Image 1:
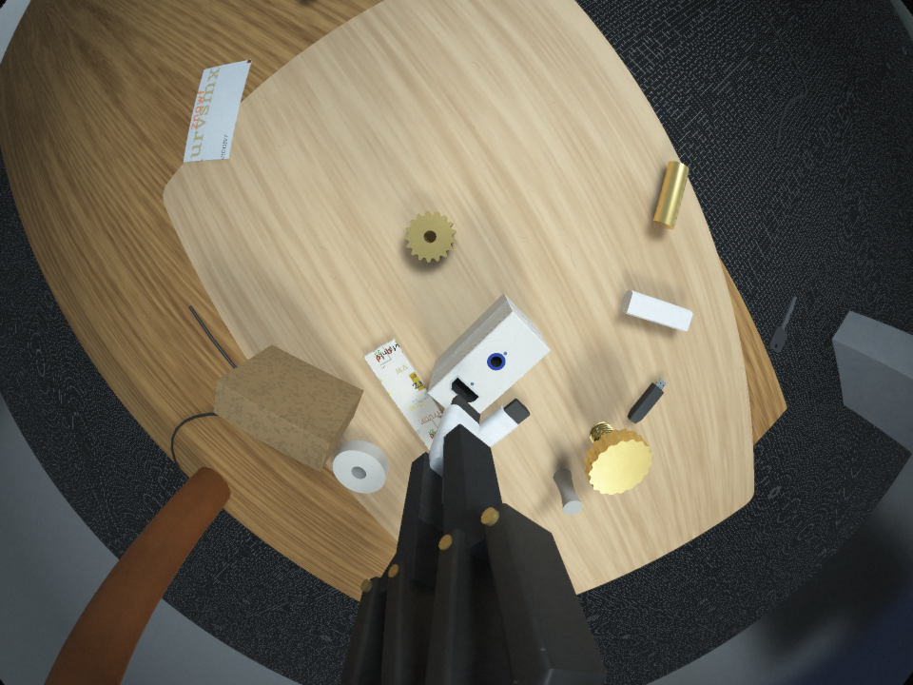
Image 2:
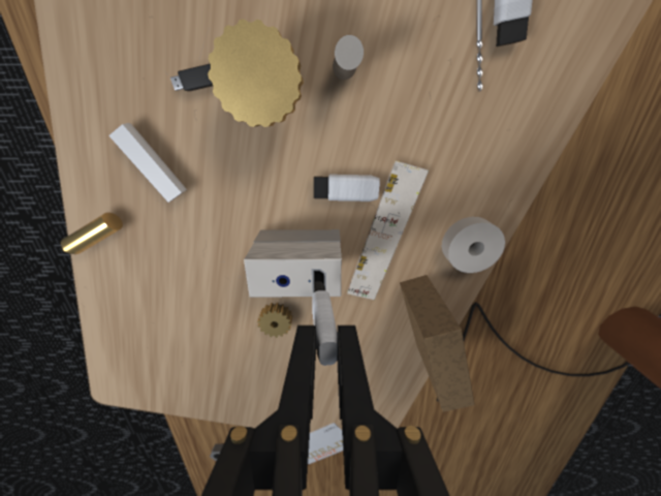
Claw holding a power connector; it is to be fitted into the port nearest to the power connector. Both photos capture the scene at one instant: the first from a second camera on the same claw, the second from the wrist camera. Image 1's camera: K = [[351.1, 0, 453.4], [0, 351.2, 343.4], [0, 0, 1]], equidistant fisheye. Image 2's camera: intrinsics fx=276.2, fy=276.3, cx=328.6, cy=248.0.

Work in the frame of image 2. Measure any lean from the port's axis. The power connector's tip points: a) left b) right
a

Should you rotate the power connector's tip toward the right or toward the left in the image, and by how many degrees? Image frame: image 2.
Toward the right, 7°

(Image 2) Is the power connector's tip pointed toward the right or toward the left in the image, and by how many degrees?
Toward the left, 7°

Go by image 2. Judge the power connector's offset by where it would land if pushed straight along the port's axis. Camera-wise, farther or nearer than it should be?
Nearer

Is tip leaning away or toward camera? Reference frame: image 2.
toward
